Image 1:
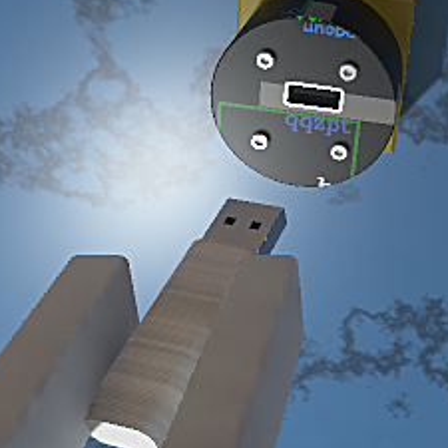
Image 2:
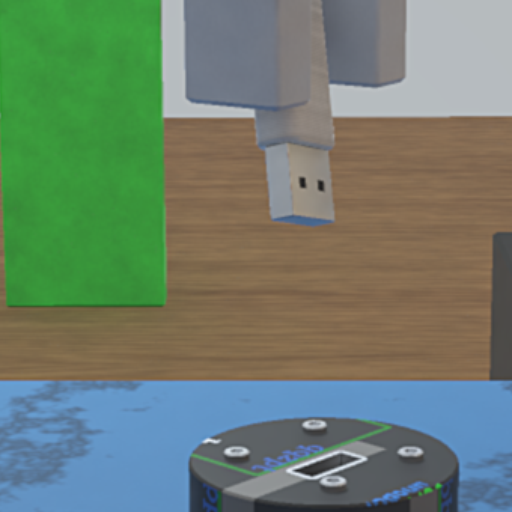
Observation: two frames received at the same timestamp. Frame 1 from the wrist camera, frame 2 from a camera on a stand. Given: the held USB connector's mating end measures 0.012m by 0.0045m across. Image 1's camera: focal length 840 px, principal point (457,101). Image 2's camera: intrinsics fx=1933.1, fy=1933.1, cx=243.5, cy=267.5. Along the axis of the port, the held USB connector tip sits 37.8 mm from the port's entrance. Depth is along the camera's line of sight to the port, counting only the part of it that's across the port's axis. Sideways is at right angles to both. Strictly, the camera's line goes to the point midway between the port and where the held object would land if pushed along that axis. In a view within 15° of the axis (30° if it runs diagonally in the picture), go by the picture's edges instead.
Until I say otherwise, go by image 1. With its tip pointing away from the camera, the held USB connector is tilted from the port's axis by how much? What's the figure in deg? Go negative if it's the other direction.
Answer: -21
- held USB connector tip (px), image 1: (258,210)
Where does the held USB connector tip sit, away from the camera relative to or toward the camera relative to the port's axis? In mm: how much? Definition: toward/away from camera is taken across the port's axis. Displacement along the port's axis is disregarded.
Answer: away, 9.6 mm
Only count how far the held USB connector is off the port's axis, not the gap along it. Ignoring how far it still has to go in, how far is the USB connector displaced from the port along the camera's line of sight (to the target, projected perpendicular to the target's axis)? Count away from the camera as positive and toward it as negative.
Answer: +9.6 mm
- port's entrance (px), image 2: (326,465)
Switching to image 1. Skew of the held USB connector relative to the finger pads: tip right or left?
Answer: right
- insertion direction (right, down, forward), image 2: [0.01, 0.97, 0.23]
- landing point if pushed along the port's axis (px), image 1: (292,128)
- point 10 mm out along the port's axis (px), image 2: (327,405)
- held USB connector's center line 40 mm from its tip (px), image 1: (150,388)
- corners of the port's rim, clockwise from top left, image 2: (290,471), (340,452), (362,458), (312,477)
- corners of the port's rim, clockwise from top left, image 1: (288,84), (341,91), (339,109), (286,102)
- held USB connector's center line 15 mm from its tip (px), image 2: (294,129)
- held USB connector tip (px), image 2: (303,221)
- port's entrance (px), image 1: (313,97)
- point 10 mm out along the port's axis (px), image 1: (306,114)
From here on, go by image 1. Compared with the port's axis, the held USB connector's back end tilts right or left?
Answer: left
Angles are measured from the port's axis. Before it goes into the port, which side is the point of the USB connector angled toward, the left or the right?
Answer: It's angled toward the right.
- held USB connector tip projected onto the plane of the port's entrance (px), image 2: (303,446)
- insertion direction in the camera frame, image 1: [0.00, -0.39, 0.92]
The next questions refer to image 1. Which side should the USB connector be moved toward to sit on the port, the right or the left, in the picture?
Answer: right
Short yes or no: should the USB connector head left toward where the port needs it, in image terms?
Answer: No
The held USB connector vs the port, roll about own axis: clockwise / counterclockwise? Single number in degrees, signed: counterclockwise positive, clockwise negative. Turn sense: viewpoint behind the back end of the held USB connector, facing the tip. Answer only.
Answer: +9
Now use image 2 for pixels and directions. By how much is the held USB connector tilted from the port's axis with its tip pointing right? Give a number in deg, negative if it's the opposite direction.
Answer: +5
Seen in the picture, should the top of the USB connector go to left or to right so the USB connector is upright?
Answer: right
